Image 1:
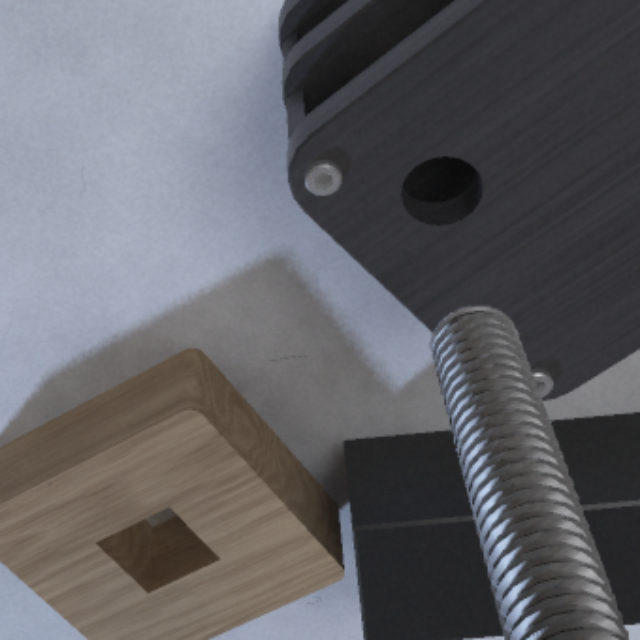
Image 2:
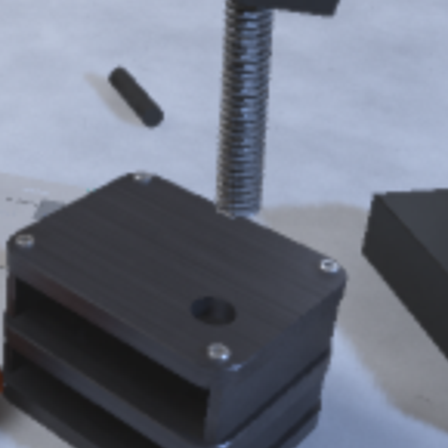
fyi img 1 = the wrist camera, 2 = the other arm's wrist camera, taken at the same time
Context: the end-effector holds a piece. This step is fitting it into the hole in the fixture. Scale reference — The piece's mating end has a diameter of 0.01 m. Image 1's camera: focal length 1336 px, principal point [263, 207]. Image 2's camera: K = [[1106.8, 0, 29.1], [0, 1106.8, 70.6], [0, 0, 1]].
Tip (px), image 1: [473, 339]
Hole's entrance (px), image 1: [442, 191]
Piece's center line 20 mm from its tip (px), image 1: [509, 456]
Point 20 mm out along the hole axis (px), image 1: [464, 285]
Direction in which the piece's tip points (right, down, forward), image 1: [-0.04, -0.49, 0.87]
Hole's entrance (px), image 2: [213, 311]
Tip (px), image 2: [237, 207]
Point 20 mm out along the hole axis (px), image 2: [224, 235]
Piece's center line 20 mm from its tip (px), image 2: [242, 124]
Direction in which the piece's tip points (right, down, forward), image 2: [0.03, 0.91, 0.41]
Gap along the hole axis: 27.1 mm
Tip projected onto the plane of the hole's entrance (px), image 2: [222, 310]
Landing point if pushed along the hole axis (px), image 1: [441, 205]
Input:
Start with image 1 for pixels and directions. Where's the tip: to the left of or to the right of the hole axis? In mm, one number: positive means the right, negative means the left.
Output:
-0.5
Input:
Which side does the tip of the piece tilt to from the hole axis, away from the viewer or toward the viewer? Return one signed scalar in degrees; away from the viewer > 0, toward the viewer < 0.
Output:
4
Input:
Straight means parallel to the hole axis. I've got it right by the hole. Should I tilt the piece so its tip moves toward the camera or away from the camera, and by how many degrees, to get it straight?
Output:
Tip toward the camera, 4°
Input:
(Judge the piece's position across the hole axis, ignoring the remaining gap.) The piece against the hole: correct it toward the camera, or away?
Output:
toward the camera
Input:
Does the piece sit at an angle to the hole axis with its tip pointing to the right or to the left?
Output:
Left
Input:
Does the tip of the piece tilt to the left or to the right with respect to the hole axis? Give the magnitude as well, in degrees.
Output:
2° left
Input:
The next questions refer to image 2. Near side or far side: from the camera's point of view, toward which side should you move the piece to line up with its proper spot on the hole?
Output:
Near side
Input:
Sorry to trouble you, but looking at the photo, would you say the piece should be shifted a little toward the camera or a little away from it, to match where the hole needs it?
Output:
toward
